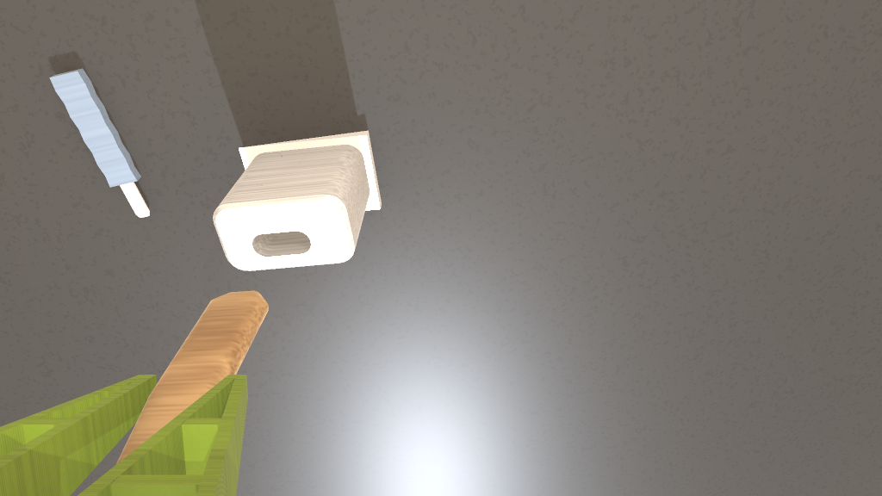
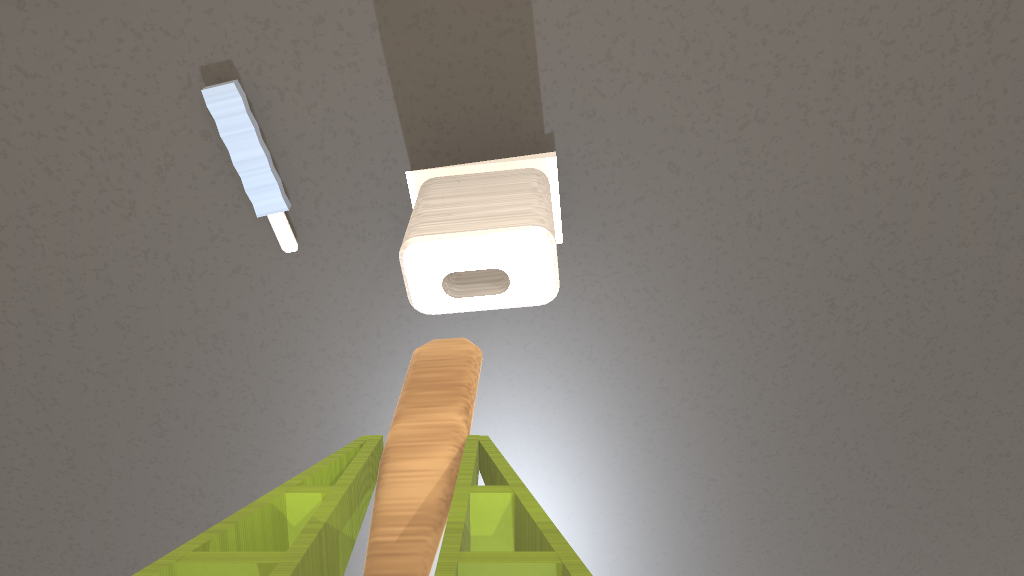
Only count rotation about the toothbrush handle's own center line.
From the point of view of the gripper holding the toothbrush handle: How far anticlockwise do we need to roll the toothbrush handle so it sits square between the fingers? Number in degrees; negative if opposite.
-7

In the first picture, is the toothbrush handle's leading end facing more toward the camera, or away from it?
away

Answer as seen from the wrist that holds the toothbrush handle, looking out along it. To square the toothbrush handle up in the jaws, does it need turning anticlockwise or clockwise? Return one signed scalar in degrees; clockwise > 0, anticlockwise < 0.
+7

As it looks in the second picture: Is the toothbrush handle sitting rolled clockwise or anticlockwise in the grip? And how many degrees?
7° anticlockwise

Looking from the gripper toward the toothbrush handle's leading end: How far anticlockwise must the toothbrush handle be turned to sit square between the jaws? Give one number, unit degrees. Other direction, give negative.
-7

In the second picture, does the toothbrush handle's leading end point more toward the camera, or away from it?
away
